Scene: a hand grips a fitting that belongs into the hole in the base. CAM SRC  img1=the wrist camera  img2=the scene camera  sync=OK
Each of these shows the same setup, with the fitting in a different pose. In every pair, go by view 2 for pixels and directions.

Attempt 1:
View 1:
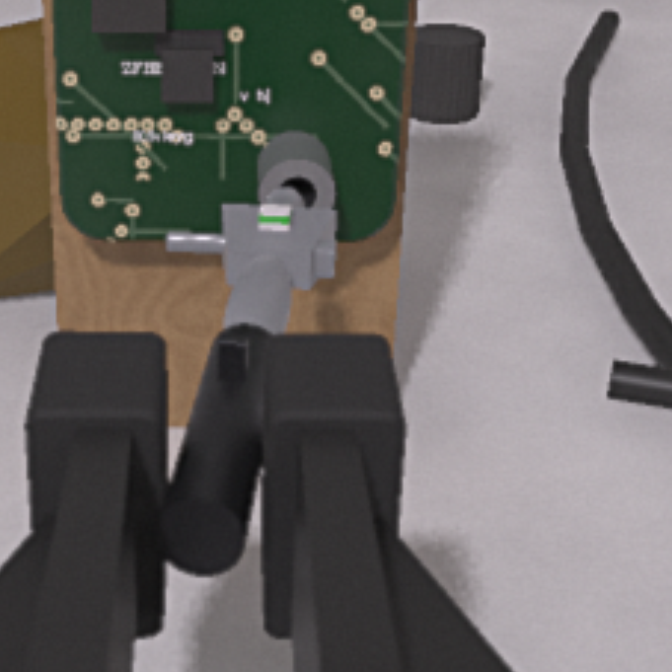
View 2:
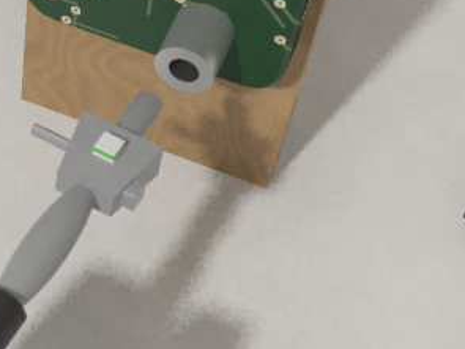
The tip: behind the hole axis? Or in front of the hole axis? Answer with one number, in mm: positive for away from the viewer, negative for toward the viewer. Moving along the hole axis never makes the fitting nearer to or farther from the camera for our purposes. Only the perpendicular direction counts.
-3
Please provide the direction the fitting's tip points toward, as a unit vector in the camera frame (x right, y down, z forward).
[0.51, -0.66, 0.56]

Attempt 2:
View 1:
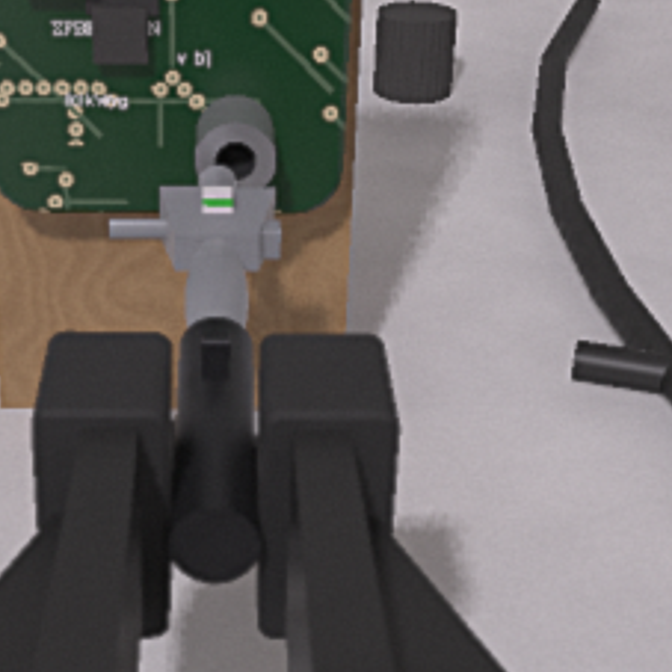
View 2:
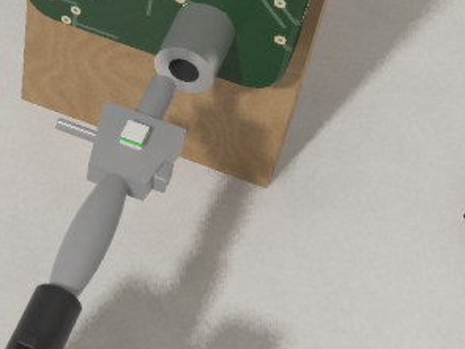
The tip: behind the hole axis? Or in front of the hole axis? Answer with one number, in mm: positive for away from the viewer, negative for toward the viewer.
2
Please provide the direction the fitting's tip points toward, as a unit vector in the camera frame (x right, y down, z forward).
[0.40, -0.73, 0.56]

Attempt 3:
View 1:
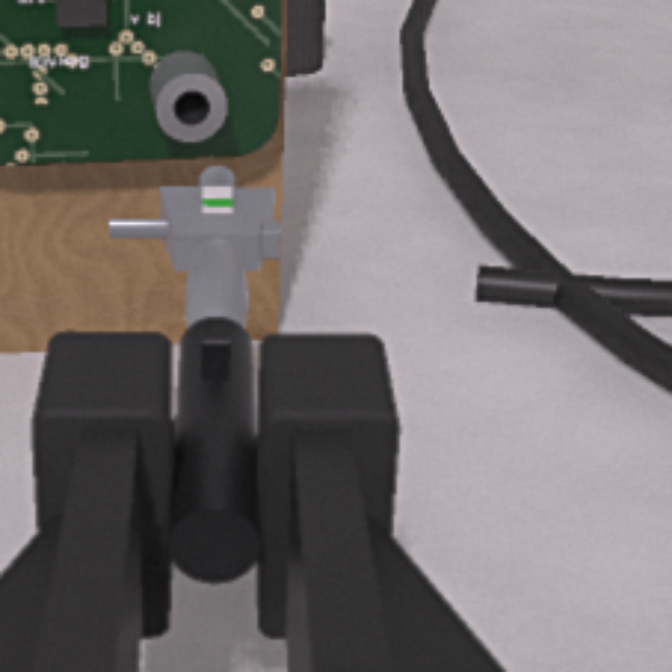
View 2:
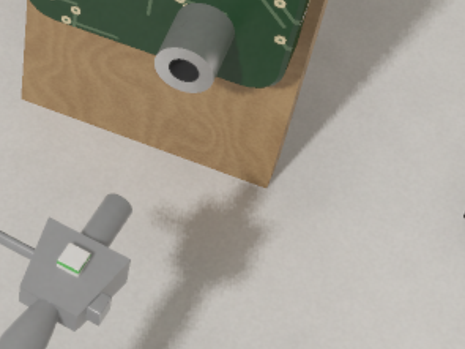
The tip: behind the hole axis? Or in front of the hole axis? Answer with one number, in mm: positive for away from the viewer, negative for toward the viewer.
0
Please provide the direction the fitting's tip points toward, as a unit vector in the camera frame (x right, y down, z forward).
[0.51, -0.68, 0.52]

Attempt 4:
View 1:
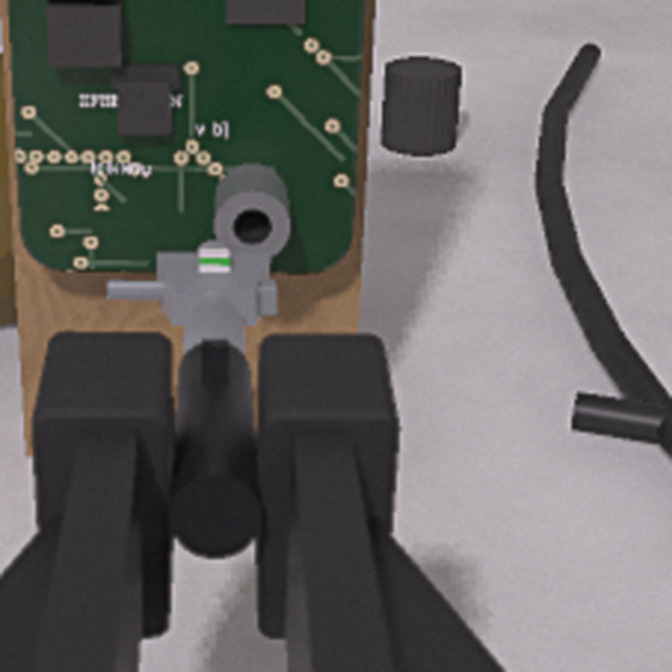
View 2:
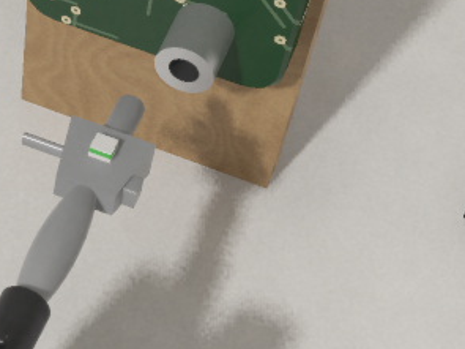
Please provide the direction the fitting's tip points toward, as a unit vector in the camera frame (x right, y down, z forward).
[0.38, -0.64, 0.67]

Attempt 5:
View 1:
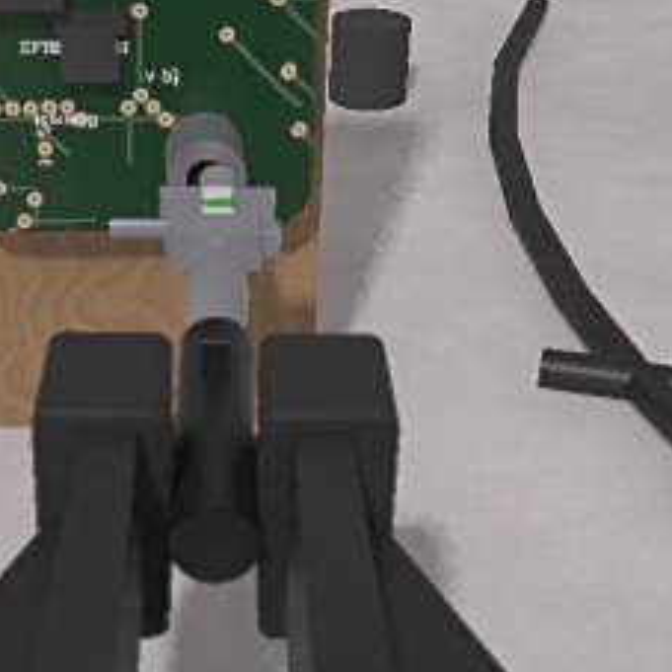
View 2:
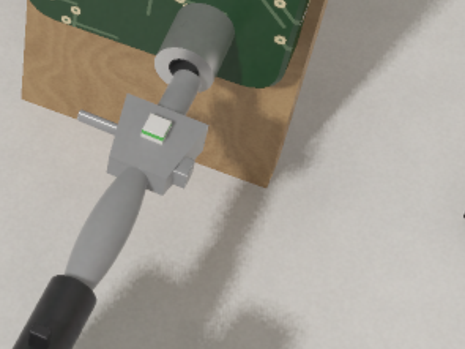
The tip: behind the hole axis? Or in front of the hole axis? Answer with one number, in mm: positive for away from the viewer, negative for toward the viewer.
0
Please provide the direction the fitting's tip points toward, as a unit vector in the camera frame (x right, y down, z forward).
[0.43, -0.72, 0.55]

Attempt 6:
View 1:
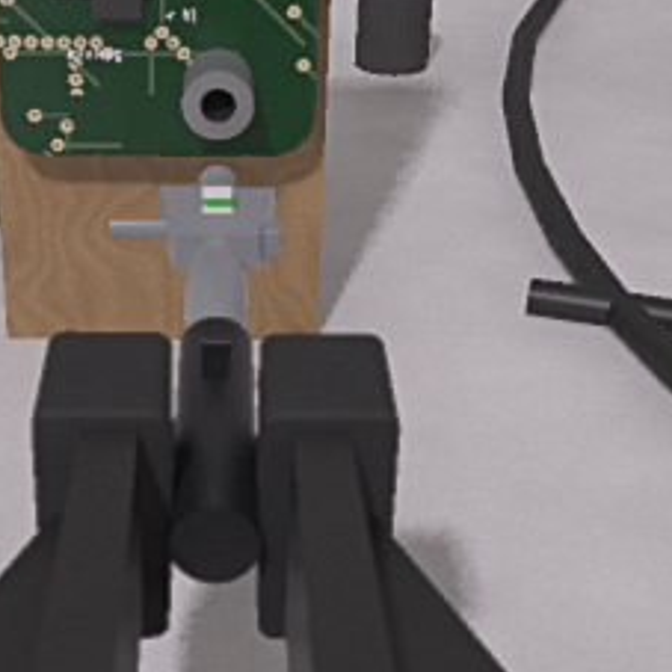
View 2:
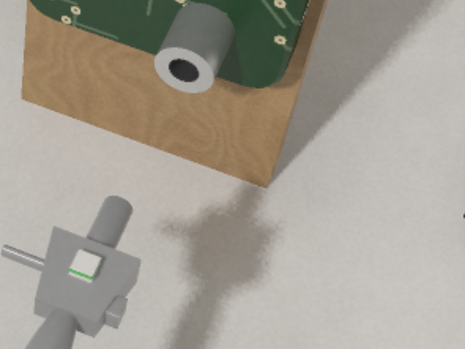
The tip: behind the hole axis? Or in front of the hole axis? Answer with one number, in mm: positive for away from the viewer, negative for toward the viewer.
0
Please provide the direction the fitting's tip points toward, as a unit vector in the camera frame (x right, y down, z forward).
[0.40, -0.73, 0.56]
